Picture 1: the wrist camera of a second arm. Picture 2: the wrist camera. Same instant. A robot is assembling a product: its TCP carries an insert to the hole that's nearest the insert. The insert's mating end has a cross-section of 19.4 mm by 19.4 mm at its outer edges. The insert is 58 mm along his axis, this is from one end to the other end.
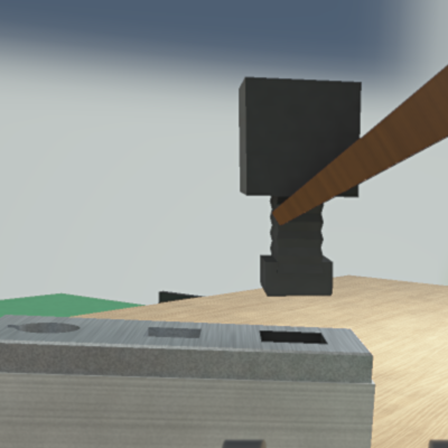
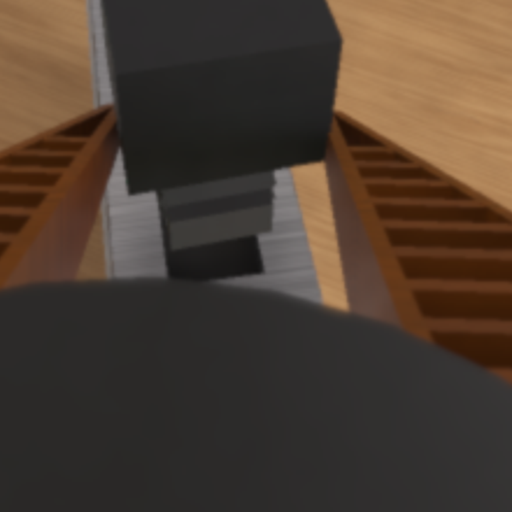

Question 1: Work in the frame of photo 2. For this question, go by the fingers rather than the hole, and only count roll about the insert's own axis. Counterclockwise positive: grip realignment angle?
-14°
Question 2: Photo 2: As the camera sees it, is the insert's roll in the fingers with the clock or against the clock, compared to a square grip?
against the clock
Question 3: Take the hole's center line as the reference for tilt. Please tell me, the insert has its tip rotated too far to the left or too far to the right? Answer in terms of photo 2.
Too far to the right.
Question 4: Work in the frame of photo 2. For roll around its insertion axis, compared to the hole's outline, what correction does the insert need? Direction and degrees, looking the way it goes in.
Clockwise 3°
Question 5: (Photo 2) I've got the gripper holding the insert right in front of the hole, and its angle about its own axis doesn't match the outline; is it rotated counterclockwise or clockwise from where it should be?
It's rotated 3° counterclockwise from where it should be.
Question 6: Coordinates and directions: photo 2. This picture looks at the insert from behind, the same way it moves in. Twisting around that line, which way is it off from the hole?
Counterclockwise.
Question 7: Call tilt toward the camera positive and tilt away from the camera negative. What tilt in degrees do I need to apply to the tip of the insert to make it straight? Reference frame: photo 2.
-2°
